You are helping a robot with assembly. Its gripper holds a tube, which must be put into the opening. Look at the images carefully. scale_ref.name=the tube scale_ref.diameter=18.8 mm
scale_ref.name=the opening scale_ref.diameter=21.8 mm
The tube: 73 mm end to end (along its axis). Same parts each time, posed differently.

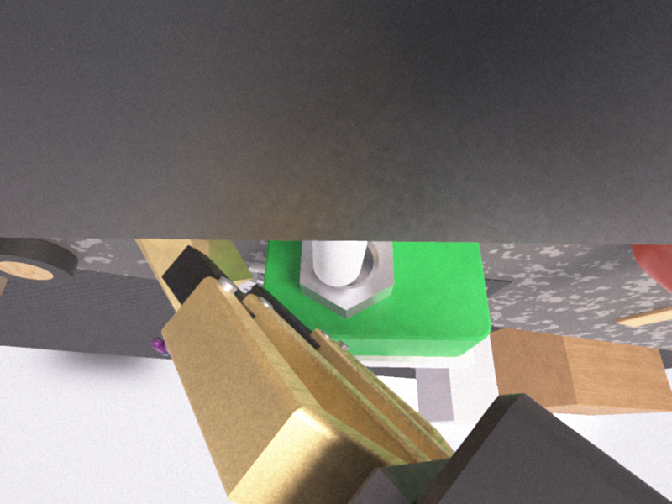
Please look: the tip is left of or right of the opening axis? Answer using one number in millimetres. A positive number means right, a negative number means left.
-4
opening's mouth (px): (346, 259)
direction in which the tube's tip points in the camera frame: [-0.04, 0.42, 0.91]

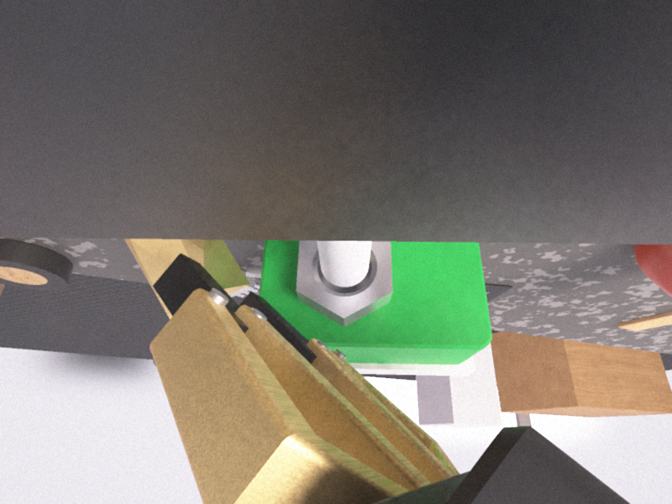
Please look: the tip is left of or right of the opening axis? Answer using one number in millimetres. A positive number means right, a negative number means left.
0
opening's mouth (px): (344, 265)
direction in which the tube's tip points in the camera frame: [0.02, 0.43, 0.90]

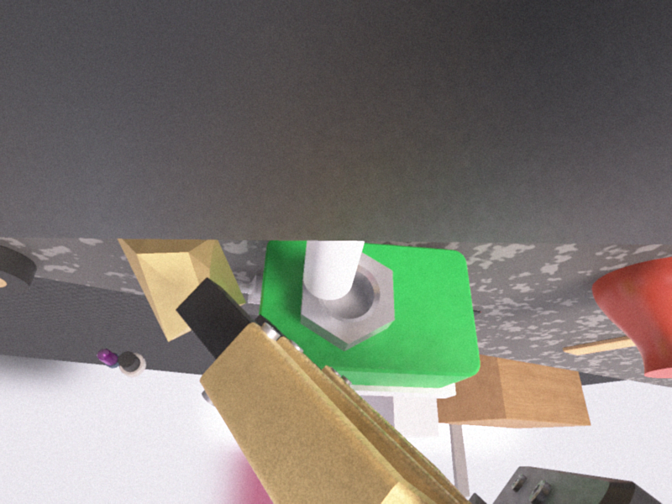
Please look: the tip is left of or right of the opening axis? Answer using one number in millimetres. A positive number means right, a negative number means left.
-9
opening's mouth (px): (348, 291)
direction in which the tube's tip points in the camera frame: [-0.12, 0.59, 0.80]

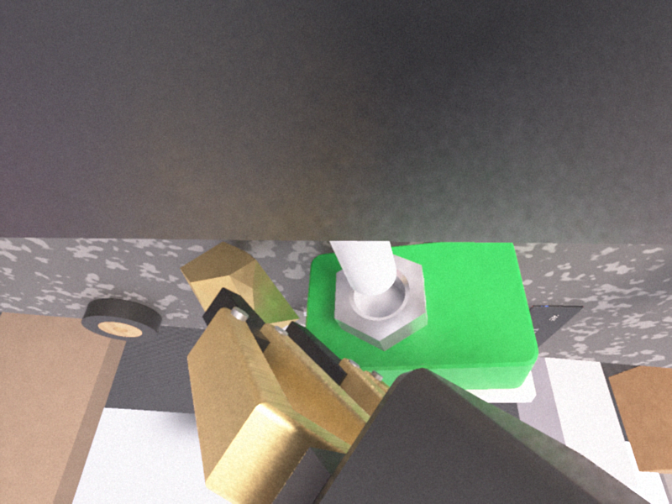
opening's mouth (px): (378, 291)
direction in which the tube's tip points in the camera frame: [0.24, 0.53, 0.81]
